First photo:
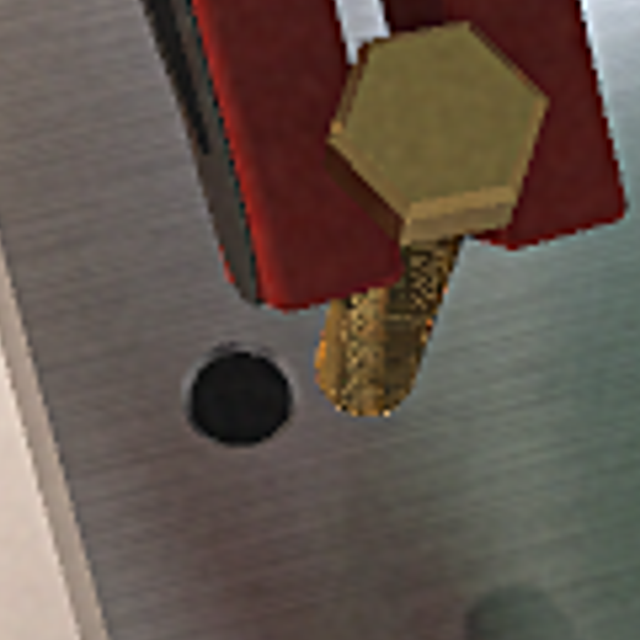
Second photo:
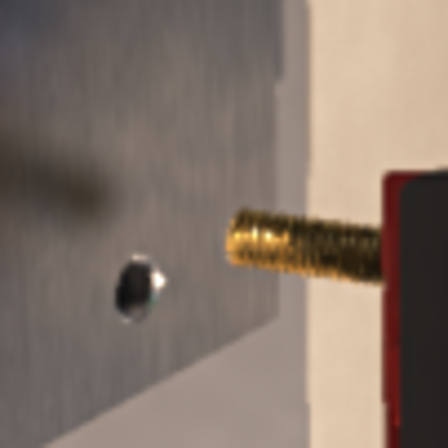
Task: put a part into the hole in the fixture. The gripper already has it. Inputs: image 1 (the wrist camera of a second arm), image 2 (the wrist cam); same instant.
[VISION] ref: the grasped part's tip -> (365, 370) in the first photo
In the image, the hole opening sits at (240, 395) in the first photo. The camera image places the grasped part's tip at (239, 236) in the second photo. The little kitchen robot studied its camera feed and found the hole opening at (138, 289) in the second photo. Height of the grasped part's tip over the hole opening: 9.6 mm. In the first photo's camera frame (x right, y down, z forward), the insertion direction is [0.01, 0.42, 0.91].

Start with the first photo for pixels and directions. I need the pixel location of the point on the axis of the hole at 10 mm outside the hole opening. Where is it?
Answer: (239, 318)
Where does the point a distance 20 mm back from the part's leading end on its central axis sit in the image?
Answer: (400, 251)
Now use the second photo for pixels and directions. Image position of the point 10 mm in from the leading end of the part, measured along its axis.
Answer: (329, 249)
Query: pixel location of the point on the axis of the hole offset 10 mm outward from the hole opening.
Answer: (214, 310)
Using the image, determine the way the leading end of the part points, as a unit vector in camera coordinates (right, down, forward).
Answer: [-0.86, -0.13, 0.50]
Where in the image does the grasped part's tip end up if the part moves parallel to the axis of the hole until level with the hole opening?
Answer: (166, 218)
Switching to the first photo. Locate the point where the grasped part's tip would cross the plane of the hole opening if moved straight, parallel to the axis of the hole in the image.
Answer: (361, 442)
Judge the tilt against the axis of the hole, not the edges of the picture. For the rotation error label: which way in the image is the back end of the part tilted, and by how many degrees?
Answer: Right, 4°
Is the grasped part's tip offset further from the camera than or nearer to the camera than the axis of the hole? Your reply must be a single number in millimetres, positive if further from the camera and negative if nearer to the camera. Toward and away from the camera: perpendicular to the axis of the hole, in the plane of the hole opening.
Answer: -3.0
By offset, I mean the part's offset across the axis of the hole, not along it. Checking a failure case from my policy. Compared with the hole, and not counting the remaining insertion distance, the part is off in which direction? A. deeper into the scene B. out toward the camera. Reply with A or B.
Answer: B
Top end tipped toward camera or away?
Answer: toward
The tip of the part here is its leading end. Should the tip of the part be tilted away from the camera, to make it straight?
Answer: No
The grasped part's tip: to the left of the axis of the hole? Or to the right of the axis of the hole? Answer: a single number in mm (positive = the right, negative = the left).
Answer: 7.4
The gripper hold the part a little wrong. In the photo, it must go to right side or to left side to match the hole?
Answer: Left side
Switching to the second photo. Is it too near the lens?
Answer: No
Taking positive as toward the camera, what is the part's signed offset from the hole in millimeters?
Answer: -1.7 mm
